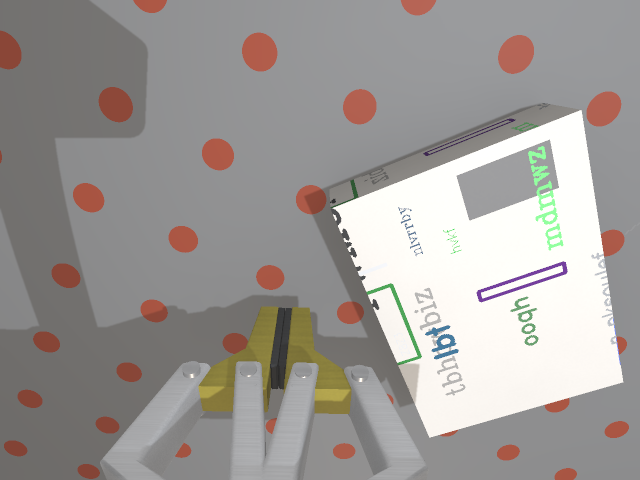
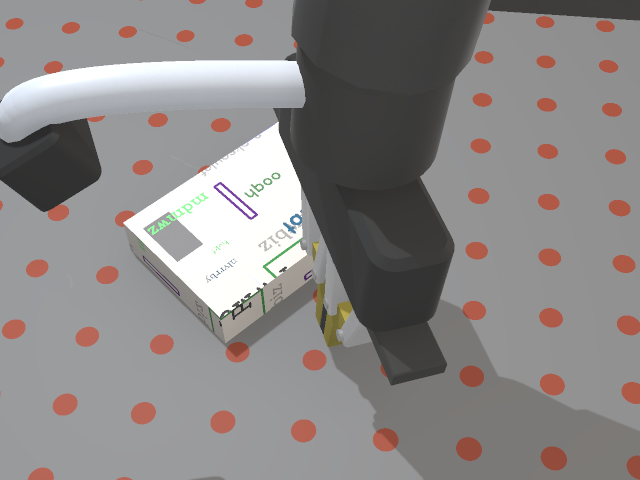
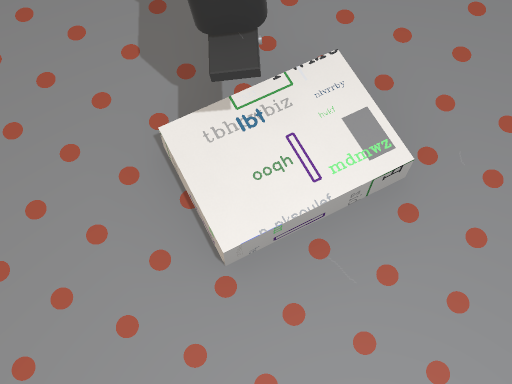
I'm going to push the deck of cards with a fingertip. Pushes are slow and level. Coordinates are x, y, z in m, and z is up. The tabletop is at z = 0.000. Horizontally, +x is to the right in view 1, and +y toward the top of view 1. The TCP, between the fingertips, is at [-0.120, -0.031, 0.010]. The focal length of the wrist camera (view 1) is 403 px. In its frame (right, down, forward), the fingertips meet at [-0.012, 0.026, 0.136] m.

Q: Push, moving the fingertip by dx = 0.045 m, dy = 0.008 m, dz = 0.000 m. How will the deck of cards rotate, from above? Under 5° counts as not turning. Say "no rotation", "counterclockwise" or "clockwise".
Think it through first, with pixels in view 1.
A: The push goes from [285, 318] to [421, 298].
In view 1, it goes mostly right.
The center of mass is at [480, 288].
The push's line passes through the center of mass.
Pushing right, through the center of mass, slides it with almost no turn.
Answer: no rotation

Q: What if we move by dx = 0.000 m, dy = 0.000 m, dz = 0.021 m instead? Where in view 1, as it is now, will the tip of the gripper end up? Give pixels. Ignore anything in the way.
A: [279, 360]

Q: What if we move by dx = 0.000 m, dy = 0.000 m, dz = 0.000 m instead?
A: [285, 319]
